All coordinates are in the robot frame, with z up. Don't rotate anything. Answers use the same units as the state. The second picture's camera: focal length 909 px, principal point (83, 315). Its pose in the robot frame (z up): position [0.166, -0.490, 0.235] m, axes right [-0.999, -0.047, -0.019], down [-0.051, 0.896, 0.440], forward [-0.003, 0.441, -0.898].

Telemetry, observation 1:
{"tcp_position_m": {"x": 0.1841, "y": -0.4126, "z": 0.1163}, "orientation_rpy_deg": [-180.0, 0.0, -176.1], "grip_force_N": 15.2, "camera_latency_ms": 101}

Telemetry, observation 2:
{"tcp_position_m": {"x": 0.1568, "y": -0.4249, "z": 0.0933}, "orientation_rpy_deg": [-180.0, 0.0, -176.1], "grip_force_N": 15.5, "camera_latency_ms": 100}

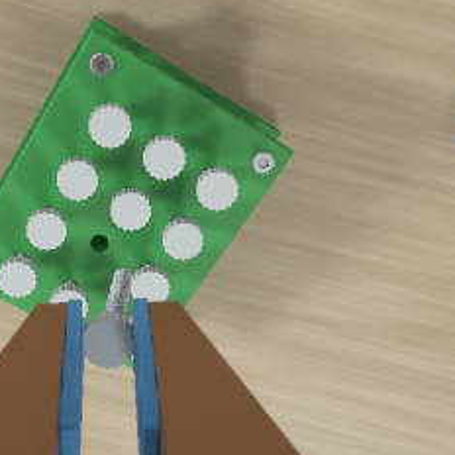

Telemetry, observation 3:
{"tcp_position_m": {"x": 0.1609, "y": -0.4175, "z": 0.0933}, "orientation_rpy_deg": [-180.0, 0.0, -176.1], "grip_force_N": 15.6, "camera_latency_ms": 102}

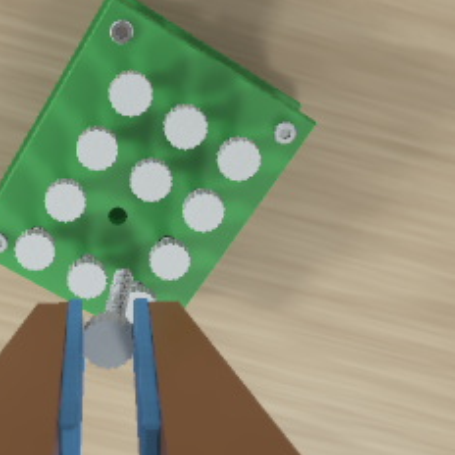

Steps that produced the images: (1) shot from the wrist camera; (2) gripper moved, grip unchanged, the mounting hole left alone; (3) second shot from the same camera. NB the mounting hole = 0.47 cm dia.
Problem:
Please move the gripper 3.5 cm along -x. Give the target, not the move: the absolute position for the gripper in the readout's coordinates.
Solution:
{"x": 0.1259, "y": -0.4175, "z": 0.0933}

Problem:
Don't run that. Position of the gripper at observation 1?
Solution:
{"x": 0.1841, "y": -0.4126, "z": 0.1163}

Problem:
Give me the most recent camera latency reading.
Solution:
102 ms

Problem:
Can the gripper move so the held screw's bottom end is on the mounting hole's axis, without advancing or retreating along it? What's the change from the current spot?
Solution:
{"x": 0.0003, "y": 0.0033, "z": 0.0000}
